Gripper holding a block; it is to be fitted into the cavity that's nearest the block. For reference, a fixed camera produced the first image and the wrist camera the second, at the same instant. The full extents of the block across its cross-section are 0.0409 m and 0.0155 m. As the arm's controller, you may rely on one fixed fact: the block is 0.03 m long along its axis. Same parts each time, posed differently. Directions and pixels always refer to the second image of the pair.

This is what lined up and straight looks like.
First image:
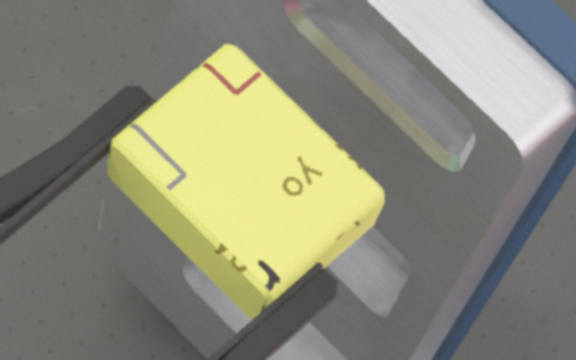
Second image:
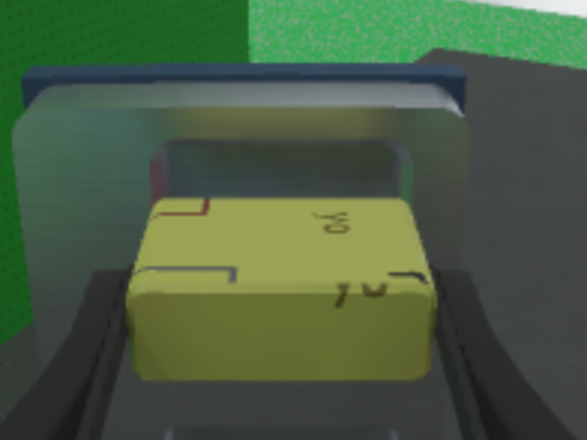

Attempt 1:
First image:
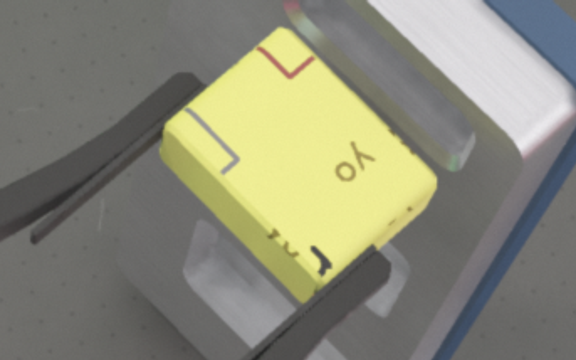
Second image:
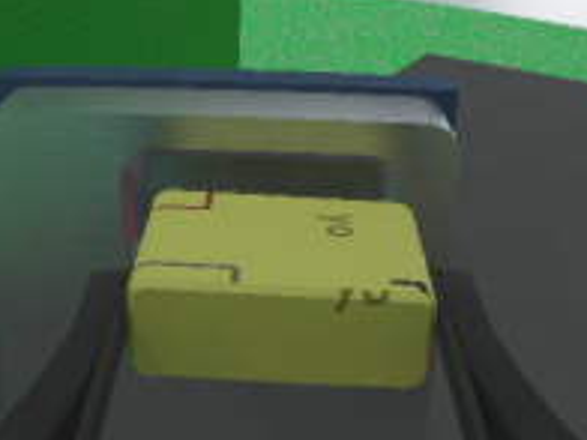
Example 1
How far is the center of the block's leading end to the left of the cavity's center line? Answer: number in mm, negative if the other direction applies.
-3.9
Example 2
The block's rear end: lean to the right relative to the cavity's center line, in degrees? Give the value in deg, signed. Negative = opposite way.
0
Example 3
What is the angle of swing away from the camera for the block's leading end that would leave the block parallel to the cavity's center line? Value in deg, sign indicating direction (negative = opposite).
1
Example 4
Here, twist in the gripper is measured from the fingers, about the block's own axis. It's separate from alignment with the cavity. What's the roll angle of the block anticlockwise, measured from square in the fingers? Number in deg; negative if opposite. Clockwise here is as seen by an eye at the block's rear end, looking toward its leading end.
-3
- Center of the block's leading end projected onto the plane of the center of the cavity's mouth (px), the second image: (281,214)
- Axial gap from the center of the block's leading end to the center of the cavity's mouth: 9.3 mm

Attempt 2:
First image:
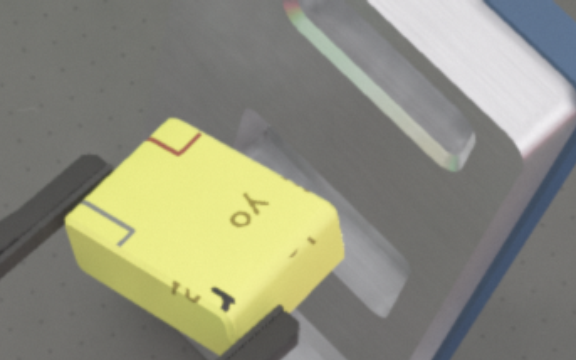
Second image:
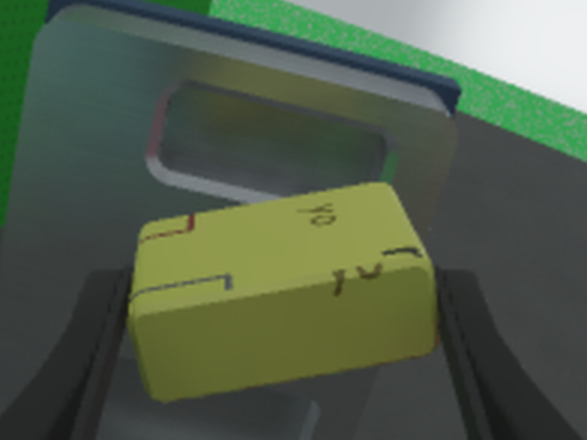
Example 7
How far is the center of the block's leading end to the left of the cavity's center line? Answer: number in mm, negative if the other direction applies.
-0.2
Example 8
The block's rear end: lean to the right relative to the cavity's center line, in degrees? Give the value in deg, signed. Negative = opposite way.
4
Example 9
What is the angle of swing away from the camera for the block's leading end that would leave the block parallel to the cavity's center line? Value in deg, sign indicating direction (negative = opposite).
-1
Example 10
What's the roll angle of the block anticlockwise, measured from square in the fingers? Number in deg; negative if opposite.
9
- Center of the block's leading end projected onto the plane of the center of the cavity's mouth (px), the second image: (273,175)
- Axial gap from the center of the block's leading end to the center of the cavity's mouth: 30.4 mm

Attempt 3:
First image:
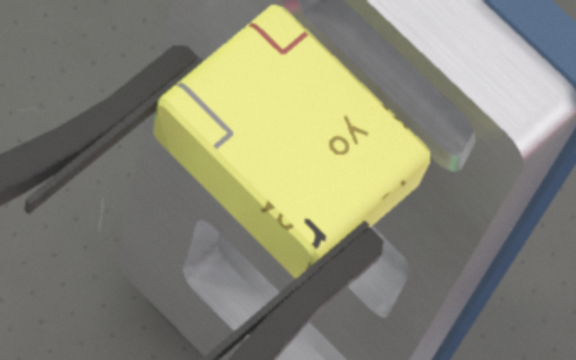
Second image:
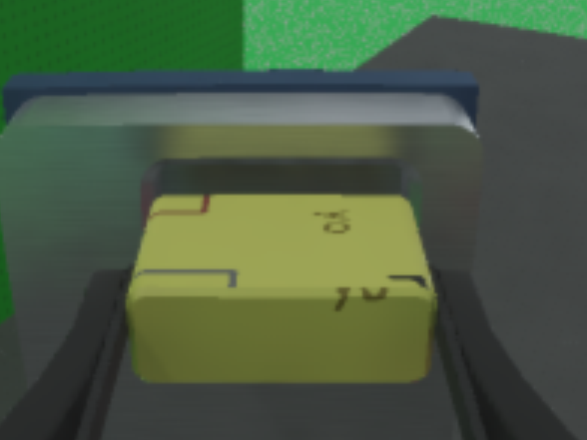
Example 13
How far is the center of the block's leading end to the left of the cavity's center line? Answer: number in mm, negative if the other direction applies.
0.0
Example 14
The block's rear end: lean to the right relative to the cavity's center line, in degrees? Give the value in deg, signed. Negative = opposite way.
0
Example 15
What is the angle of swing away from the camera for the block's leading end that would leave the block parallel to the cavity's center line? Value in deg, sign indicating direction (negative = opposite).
0
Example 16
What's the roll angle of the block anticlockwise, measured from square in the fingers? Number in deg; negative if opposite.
0
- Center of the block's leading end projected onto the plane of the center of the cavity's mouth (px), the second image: (281,216)
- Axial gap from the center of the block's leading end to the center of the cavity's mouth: 7.3 mm

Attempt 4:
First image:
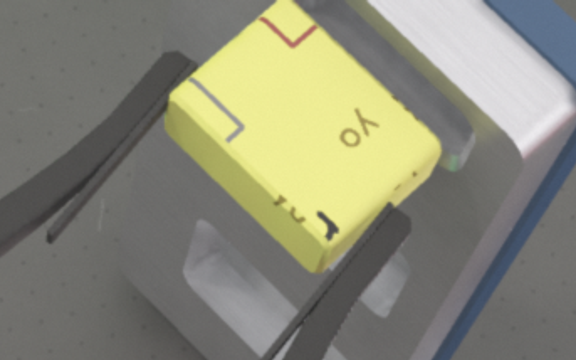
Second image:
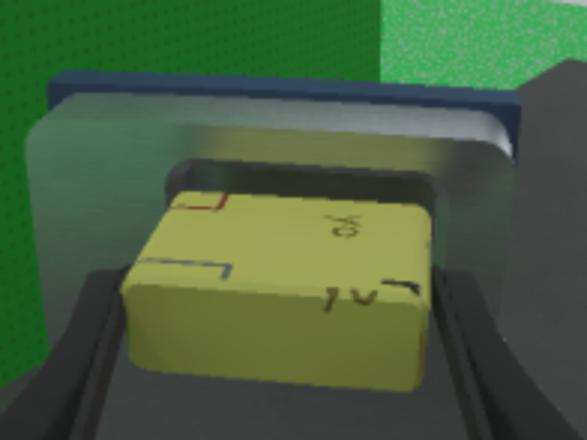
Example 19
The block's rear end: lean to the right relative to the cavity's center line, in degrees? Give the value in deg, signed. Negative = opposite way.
1
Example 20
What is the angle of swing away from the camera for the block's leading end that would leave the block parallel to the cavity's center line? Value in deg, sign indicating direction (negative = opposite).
0
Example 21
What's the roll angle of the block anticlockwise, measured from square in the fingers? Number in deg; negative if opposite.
0
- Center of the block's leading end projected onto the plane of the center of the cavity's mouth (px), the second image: (304,228)
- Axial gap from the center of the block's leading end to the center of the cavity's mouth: 4.5 mm
